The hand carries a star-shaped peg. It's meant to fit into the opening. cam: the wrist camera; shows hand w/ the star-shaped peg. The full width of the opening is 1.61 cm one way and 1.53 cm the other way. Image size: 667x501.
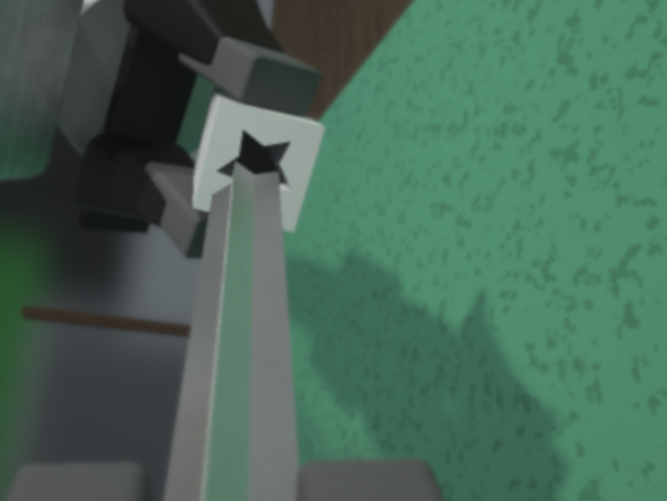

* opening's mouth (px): (258, 168)
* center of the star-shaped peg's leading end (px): (249, 192)
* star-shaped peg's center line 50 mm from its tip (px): (241, 406)
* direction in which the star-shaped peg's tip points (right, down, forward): [0.06, -0.48, 0.87]

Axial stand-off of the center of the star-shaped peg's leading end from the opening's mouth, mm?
Unclear from nearly end-on: probably 10 to 23 mm. A side view would settle it.
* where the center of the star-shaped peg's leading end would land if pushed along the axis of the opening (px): (243, 178)
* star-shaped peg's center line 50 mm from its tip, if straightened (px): (291, 306)
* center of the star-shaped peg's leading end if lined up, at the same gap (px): (264, 180)

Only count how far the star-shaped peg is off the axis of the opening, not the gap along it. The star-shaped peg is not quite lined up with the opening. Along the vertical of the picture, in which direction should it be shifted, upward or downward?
Upward

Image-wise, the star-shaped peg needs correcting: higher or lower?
Higher

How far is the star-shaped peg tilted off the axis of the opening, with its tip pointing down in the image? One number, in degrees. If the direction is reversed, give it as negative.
-14

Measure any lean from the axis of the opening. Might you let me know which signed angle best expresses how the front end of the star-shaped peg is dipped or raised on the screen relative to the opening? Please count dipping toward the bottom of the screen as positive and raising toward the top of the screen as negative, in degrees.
-14°

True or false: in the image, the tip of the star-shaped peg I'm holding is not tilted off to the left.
True

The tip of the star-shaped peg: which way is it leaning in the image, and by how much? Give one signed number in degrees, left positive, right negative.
-5°
